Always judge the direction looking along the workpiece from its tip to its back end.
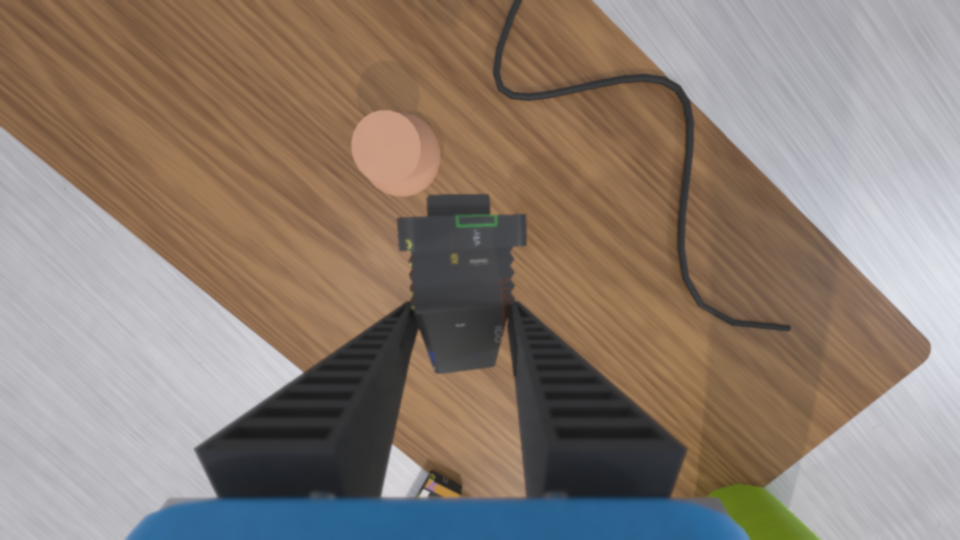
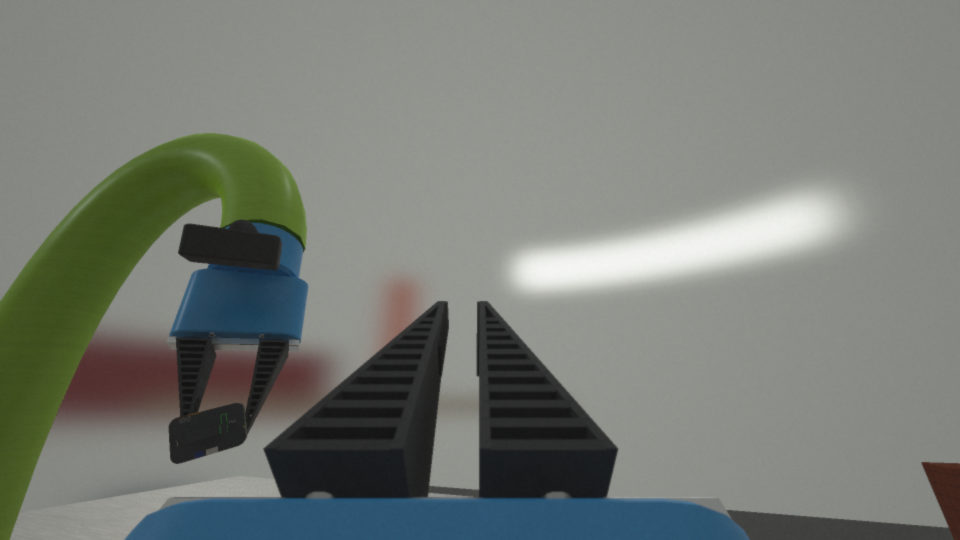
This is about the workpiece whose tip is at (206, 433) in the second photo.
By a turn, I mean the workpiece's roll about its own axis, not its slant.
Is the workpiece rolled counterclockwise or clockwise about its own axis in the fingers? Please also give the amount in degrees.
counterclockwise, 13.8°
